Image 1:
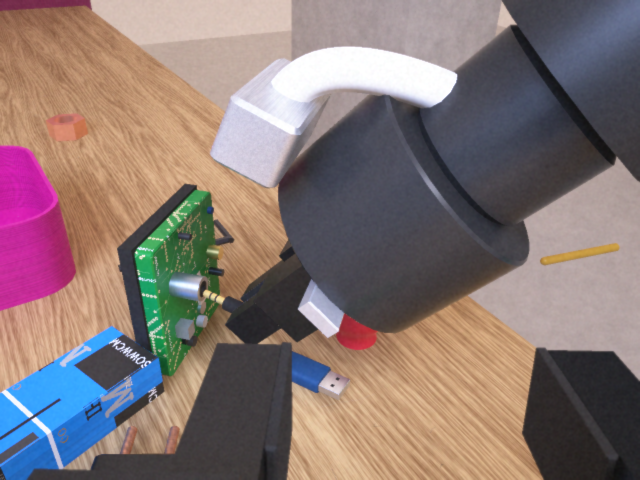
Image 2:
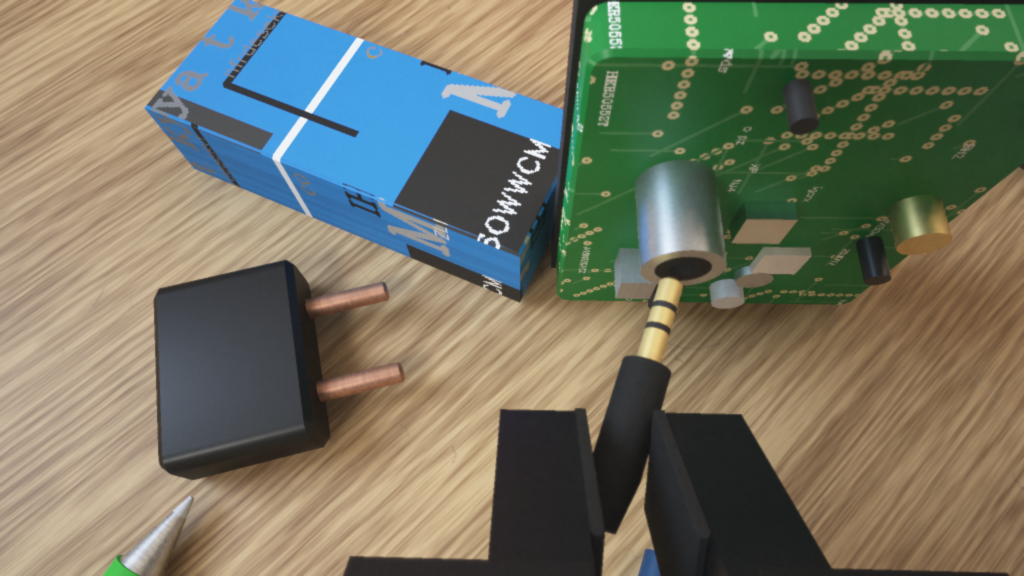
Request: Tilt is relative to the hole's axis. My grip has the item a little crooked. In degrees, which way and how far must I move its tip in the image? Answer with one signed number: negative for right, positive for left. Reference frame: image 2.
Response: 18°
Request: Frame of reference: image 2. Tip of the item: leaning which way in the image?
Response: Right
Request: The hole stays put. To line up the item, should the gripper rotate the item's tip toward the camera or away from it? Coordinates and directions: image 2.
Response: Rotate the tip 6° toward the camera.
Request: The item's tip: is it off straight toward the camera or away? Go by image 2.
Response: Away, by 6°.
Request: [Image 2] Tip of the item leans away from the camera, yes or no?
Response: Yes
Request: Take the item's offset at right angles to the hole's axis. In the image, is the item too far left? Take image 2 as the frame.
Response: Yes
